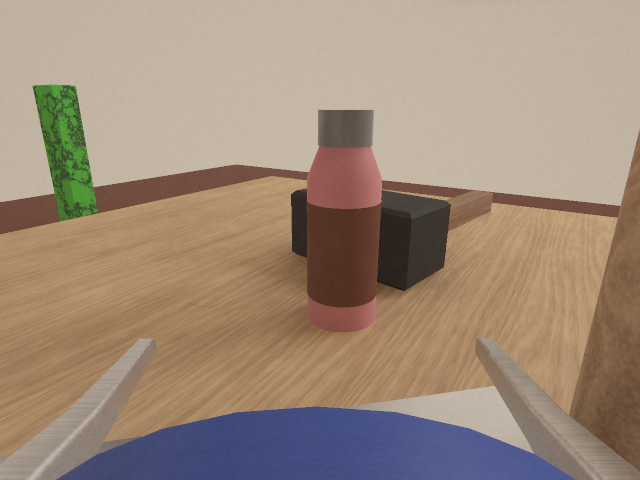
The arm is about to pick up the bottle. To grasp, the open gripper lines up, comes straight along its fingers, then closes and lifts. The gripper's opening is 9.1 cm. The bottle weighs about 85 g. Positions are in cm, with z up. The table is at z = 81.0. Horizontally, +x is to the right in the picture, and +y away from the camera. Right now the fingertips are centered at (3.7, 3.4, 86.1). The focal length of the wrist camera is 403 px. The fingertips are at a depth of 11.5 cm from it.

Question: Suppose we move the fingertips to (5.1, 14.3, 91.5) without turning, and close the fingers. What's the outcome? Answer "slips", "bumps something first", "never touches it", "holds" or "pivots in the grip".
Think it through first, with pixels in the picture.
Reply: Open fingertips: (256, 128) and (438, 129)
Their height above the table: 10.5 cm
Way in: clear.
The fingers overlap it by 1.2 cm from their tips.
Width at the pads: 2.7 cm
Once gripped, the pads press on it about 10° from head-on.
Weight: about 85 g
Center of mass: (343, 230)
The pads can hold that.
Answer: holds

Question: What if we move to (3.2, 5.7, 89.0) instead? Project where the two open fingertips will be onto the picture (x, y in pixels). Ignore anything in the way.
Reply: (155, 225) and (445, 225)

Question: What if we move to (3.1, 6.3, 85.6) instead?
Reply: (174, 313) and (429, 313)
